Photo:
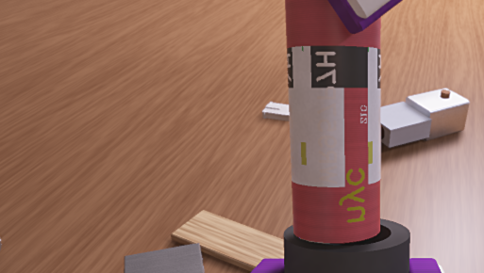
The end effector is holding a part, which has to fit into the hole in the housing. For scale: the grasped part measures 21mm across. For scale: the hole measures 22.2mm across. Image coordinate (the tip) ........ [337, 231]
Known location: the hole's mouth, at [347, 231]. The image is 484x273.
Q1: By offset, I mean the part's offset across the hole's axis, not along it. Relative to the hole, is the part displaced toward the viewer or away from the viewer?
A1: Toward the viewer

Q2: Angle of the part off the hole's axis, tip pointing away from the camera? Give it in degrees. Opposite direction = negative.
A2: 0
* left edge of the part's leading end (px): [293, 232]
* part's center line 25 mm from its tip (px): [335, 128]
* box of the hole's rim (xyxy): [303, 220, 391, 245]
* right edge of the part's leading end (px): [380, 230]
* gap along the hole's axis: 0.14 cm
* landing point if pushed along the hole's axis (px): [337, 236]
